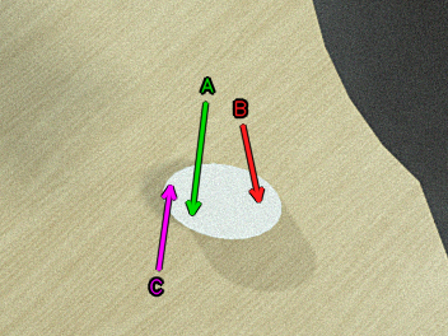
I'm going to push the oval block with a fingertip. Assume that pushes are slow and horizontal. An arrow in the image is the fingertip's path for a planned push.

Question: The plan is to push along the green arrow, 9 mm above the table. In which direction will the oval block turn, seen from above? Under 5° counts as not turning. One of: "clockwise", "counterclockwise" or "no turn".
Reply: counterclockwise
